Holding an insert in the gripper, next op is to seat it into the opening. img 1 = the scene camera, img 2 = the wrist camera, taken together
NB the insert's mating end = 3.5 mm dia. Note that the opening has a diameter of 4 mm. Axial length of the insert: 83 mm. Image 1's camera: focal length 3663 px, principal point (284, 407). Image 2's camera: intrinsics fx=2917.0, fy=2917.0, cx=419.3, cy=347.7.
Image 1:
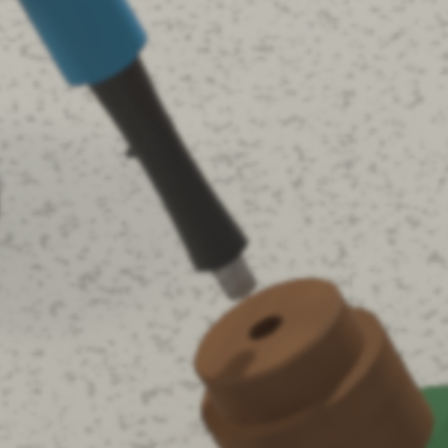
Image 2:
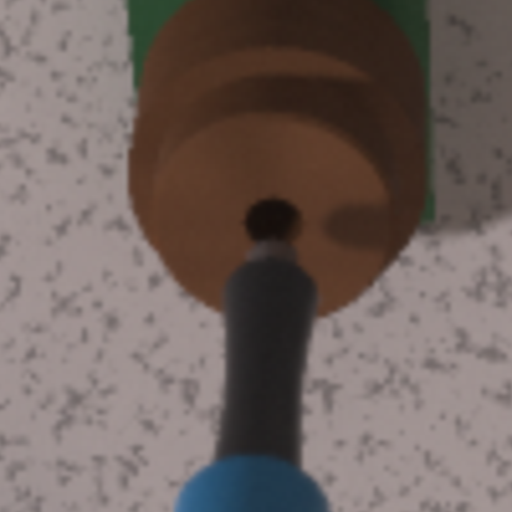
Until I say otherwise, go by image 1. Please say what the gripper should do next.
It's lined up and straight, so push it straight in.
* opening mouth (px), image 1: (265, 327)
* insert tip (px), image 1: (242, 290)
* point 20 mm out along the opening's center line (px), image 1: (172, 170)
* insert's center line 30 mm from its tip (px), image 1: (100, 47)
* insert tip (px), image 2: (273, 260)
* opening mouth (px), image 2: (273, 223)
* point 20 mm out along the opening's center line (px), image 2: (261, 389)
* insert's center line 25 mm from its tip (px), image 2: (256, 481)
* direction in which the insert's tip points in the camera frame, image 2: [0.00, -0.54, 0.84]
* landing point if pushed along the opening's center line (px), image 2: (276, 222)
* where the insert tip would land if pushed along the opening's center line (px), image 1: (265, 328)

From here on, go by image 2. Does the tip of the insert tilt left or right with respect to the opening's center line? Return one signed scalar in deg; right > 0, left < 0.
0.2

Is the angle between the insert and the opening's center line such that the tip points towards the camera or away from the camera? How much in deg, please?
0.0 degrees
